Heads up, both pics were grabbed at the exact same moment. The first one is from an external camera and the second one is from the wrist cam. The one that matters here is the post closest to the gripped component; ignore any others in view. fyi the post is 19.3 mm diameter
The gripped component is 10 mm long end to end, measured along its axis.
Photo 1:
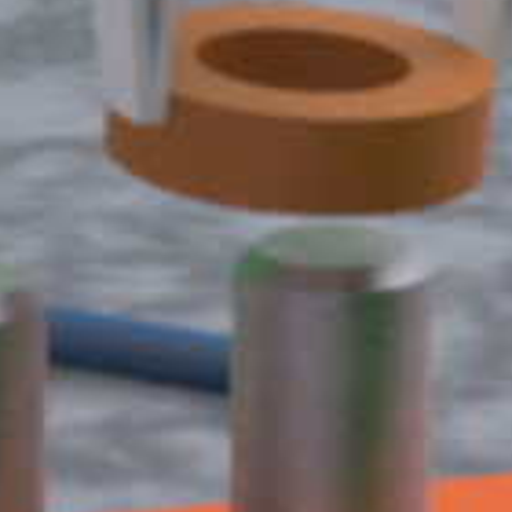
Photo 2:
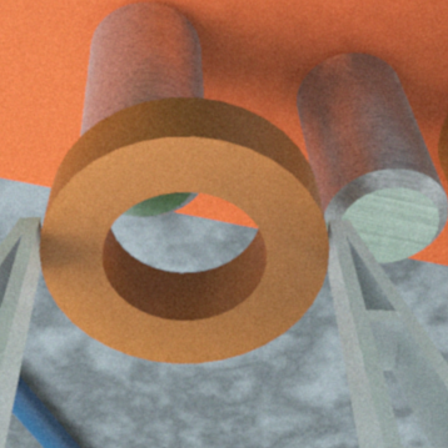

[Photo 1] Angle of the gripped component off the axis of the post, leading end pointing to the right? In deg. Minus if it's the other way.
-4

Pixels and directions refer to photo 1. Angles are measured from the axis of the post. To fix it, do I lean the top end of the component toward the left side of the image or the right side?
Left side

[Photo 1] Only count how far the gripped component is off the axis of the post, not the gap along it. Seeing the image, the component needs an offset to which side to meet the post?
The right

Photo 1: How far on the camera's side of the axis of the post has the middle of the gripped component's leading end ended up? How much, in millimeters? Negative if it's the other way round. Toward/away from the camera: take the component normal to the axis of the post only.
+4.6

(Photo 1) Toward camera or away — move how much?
4.6 mm away from the camera.

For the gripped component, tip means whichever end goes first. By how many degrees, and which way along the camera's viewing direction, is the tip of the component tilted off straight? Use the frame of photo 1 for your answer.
3° away from the camera

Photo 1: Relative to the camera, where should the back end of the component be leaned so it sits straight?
Away from the camera
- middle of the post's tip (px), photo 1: (333, 245)
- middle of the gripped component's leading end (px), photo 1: (294, 157)
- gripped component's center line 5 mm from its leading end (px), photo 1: (299, 107)
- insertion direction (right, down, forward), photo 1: [-0.03, 0.98, 0.19]
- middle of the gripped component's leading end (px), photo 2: (184, 213)
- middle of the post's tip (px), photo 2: (143, 176)
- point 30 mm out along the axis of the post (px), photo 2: (140, 337)
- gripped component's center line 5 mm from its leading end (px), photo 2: (184, 236)
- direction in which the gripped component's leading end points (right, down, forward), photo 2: [0.00, -0.50, 0.87]
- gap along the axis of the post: 9.9 mm
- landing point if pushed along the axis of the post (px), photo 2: (183, 167)
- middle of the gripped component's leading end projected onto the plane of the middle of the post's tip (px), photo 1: (293, 257)
